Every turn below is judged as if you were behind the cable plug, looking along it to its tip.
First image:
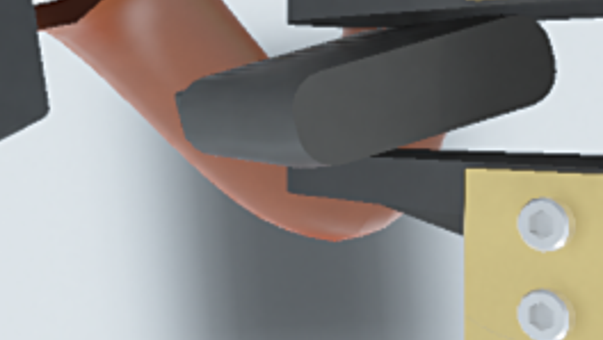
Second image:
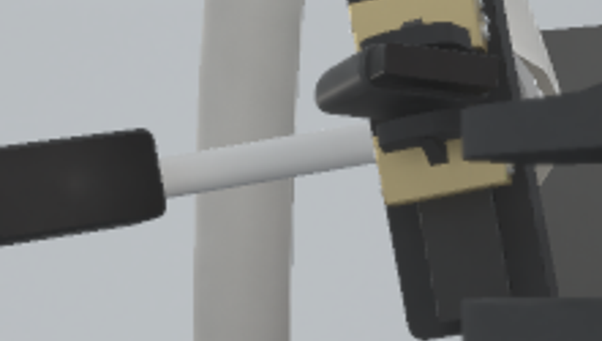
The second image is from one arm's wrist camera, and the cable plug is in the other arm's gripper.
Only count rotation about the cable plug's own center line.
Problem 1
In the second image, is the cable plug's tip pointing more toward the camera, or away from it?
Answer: Toward
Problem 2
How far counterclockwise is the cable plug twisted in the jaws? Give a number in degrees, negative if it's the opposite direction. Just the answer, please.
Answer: 16
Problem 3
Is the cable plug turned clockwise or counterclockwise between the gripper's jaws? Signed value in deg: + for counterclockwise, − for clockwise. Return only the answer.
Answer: 16
